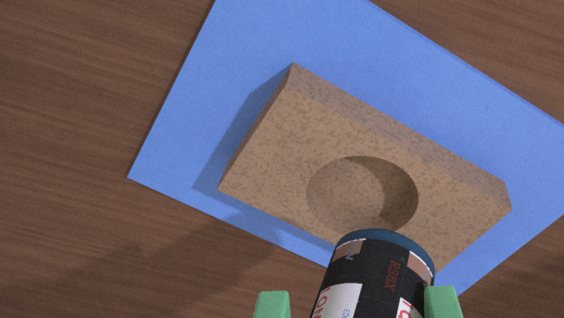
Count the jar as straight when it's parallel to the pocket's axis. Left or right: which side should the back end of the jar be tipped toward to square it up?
Right

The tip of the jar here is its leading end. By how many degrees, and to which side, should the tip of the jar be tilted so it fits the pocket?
11° to the left

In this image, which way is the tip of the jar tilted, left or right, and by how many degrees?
Right, 11 degrees

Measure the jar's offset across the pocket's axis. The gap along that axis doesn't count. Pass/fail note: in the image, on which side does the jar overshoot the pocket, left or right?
Right

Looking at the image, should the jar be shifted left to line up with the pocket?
Yes

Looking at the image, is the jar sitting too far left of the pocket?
No

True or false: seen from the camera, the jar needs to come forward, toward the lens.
False

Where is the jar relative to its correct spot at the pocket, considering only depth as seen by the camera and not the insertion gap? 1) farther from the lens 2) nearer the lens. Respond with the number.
2

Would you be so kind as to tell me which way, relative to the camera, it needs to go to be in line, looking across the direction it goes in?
Away from the camera
